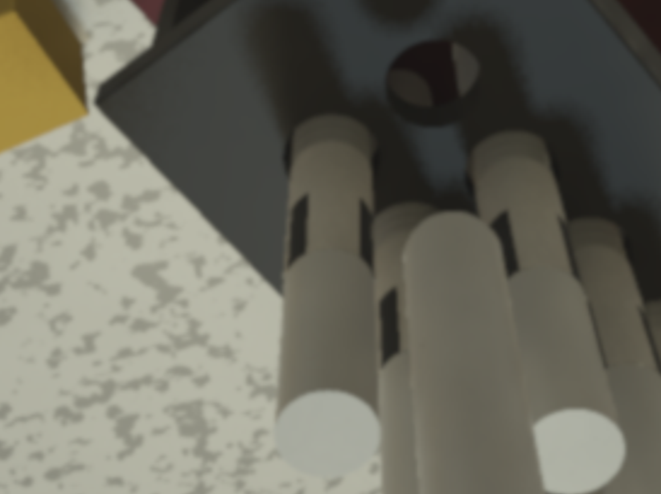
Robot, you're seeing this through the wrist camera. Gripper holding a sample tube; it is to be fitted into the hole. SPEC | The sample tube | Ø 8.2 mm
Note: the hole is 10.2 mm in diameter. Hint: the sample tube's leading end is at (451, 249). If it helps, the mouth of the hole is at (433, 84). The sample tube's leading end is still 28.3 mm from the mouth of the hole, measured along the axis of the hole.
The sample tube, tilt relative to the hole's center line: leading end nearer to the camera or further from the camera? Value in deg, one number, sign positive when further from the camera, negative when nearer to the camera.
0
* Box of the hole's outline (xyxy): [384, 39, 483, 128]
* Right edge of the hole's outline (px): (482, 78)
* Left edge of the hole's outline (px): (384, 90)
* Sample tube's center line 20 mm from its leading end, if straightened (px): (472, 419)
